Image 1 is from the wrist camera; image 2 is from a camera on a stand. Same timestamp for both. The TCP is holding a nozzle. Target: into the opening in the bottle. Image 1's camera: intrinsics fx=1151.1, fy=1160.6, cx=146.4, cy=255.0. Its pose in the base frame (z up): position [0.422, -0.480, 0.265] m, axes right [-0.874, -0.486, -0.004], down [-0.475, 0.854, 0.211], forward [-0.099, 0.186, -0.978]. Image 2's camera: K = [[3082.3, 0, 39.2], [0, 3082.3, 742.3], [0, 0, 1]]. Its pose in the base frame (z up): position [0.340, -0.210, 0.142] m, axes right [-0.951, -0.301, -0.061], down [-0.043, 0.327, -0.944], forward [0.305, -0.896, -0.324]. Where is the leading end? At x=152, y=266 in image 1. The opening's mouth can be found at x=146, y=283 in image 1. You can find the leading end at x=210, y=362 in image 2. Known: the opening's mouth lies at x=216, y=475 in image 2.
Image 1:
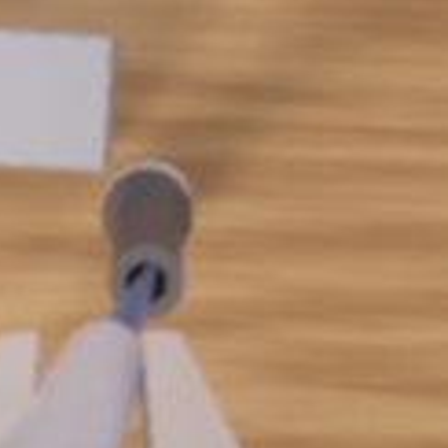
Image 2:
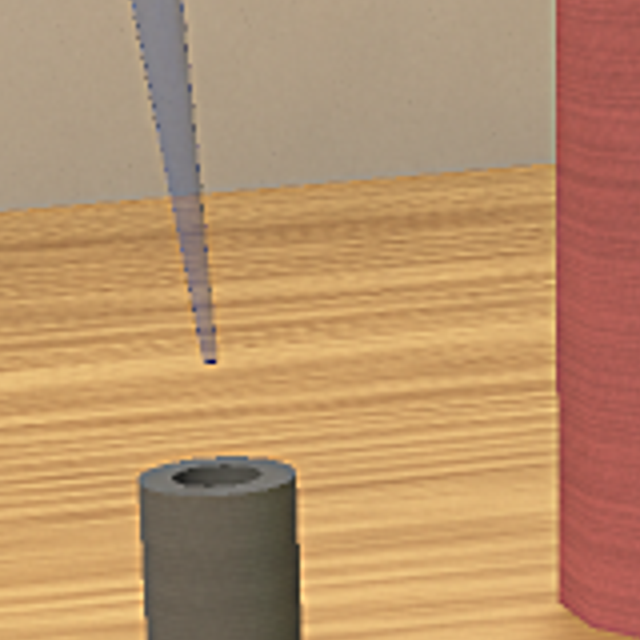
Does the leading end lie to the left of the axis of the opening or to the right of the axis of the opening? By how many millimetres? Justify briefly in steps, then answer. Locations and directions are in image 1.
Leading end at x=152, y=266, opening at x=146, y=283
Gap along the axis ≈ 8.2 mm
Pushed straight in, it lands at x=152, y=255
Its miss has a component of 6.3 px right
Scale that way ≈ 6.13 px/mm
Offset = 6.3 / 6.13 = 1.0 mm
=> 1.0 mm right
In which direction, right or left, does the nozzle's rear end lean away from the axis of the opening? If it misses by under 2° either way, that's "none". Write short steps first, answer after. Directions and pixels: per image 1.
Leading end at x=152, y=266
50 mm back along its center line: x=110, y=352
If it were straight, that would be at x=153, y=364
The difference has a component of 43.0 px left
At about 8.82 px/mm, that's 43.0 / 8.82 = 4.9 mm
Its rear end leans asin(4.9 / 50) = 6° that way, so its leading end points right
=> left
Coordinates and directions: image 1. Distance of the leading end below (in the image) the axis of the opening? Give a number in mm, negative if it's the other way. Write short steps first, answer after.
Leading end at x=152, y=266, opening at x=146, y=283
Gap along the axis ≈ 8.2 mm
Pushed straight in, it lands at x=152, y=255
Its miss has a component of 27.3 px toward the top of the picture
Scale that way ≈ 6.02 px/mm
Offset = 27.3 / 6.02 = 4.5 mm
=> -4.5
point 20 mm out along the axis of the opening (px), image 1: x=145, y=315
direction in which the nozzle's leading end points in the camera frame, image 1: [0.10, -0.18, 0.98]
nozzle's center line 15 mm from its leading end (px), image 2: x=183, y=176
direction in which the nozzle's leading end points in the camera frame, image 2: [0.16, 0.94, 0.31]
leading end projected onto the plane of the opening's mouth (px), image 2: x=215, y=461
